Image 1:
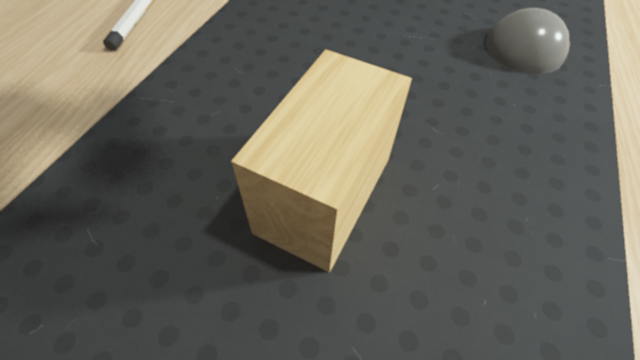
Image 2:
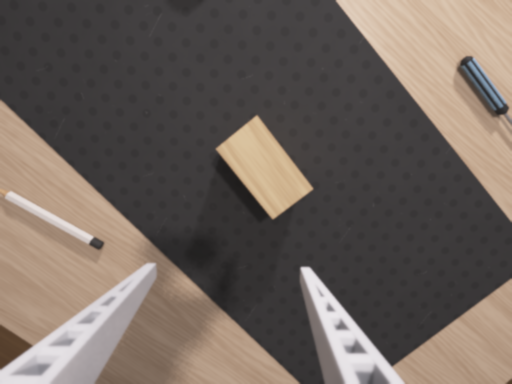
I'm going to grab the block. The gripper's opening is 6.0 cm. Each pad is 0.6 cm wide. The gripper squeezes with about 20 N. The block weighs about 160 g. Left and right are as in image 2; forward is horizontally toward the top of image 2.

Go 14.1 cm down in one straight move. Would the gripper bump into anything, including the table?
No.
